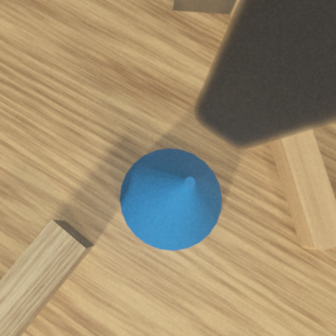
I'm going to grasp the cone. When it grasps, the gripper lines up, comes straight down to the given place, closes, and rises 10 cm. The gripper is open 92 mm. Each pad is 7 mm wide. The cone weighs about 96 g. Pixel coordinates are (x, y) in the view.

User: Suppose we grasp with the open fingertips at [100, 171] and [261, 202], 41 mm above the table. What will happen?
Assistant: It's held firmly, and lifts cleanly.
